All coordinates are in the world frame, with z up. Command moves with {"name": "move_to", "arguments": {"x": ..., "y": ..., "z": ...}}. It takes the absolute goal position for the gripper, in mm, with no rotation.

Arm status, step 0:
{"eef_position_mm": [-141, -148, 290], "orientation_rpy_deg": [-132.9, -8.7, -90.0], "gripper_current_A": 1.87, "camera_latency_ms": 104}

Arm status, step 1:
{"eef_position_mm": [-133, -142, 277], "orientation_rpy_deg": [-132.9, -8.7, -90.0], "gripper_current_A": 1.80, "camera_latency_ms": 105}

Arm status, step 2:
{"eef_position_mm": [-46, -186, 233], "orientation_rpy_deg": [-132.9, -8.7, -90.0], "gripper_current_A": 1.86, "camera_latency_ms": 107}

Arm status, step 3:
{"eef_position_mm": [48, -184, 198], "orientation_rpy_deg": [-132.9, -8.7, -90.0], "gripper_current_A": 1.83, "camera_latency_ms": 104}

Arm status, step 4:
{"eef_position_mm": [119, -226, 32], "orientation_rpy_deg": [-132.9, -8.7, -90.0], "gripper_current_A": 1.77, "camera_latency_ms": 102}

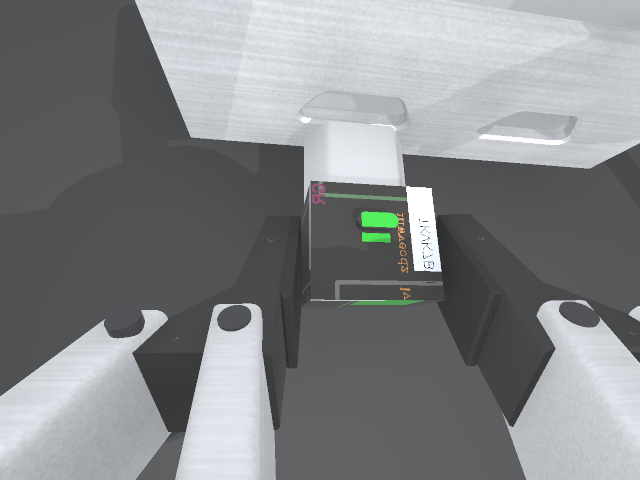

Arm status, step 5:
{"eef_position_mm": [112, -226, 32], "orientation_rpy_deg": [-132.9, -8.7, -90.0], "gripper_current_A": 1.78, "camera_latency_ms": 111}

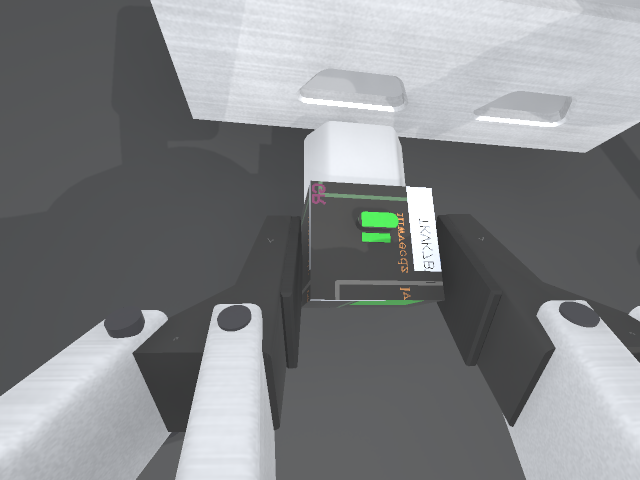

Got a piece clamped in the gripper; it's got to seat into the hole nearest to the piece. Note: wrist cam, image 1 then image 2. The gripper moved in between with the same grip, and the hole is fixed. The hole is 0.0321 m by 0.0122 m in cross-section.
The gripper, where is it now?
[112, -226, 32]
